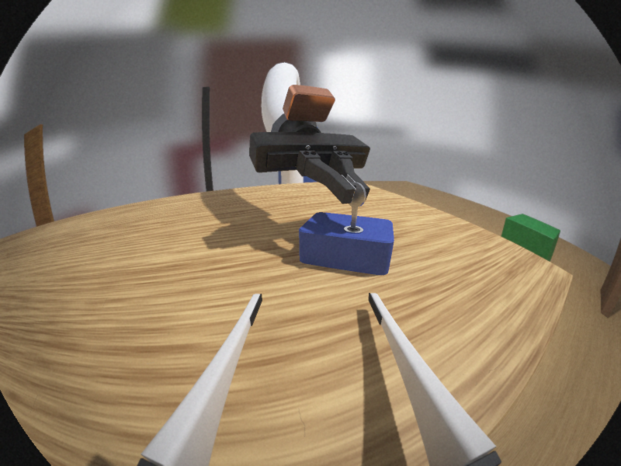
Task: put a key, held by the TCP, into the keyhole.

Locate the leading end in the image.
(352, 228)

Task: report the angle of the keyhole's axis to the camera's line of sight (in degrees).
69.2

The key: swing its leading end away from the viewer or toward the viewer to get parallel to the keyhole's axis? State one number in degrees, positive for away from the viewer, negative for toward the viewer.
+1.9

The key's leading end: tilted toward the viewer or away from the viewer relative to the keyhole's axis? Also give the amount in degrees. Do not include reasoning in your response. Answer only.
1.9° toward

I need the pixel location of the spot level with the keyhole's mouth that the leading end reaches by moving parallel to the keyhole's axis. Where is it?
(352, 228)

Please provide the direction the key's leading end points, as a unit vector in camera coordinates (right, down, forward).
[-0.02, 0.94, 0.35]

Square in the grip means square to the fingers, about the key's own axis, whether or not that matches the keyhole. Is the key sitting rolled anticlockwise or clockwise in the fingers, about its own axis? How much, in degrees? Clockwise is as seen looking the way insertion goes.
Hard to tell from this view: probably between 19.0° clockwise and 47.0° anticlockwise. I'd look again from closer, or from another side.

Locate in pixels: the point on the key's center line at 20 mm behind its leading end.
(354, 207)

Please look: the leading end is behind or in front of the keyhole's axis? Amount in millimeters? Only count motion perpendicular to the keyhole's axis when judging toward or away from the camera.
Unclear from this view: somewhere between 8.0 mm in front and 4.0 mm behind. A closer look or another angle would help.

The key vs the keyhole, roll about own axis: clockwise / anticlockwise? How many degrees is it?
Can't tell exactly from this view: somewhere between 88.0° clockwise and 23.0° clockwise. A closer look or another angle would help.

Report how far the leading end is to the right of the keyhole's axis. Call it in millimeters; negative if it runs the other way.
-1.1

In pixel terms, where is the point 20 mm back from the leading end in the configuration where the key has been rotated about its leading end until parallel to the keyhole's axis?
(354, 207)
